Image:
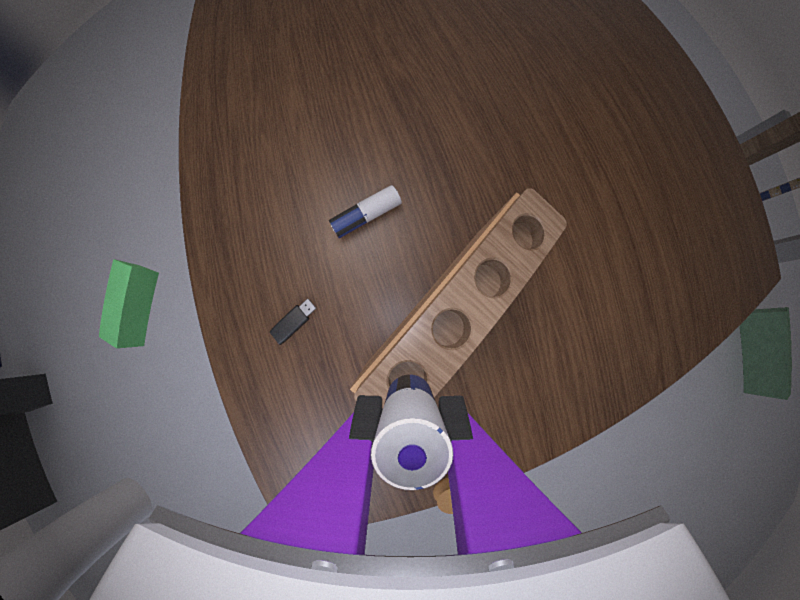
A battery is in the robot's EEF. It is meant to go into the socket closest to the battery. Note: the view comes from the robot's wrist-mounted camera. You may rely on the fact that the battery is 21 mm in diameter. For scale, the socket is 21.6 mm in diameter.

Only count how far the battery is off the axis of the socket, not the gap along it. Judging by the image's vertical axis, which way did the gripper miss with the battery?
Down
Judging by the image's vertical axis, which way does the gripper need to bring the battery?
Up
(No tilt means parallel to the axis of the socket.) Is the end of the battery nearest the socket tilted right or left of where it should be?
right
